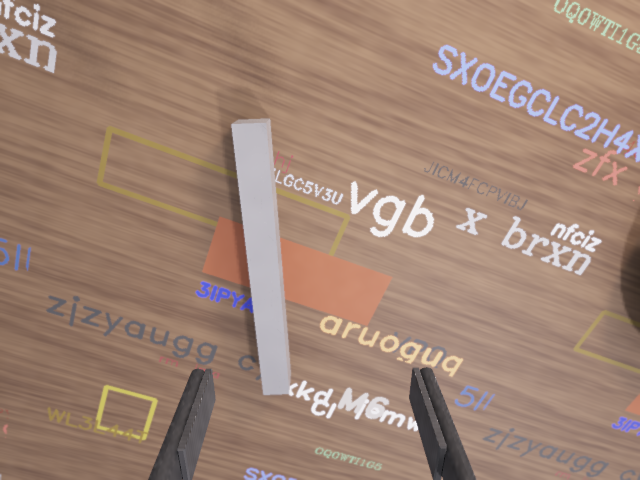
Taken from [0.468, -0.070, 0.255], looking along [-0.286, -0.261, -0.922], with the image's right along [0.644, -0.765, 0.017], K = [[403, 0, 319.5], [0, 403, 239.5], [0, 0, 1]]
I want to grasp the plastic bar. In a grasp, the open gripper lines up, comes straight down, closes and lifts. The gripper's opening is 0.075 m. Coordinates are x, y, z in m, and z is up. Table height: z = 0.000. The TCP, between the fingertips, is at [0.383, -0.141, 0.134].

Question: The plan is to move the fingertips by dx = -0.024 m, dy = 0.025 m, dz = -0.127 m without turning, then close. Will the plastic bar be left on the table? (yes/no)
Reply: no
